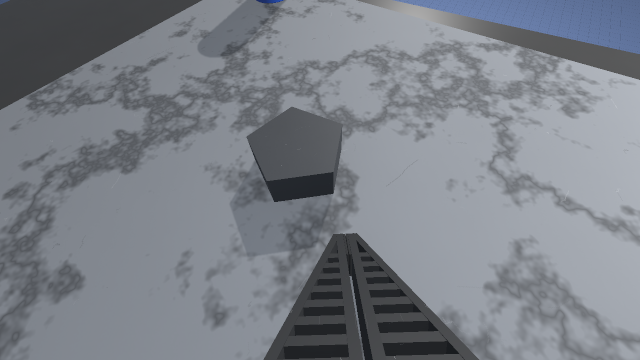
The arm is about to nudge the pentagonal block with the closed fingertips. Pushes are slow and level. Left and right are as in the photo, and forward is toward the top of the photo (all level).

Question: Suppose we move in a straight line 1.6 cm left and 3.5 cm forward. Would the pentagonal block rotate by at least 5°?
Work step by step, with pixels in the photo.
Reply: The push goes from (345, 243) to (310, 178).
In the photo, it goes mostly up.
The center of mass is at (298, 154).
The push's line passes through the center of mass.
Pushing up, through the center of mass, slides it with almost no turn.
Answer: No

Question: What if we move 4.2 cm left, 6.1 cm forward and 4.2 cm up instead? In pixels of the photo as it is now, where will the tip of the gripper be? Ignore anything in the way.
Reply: (246, 79)
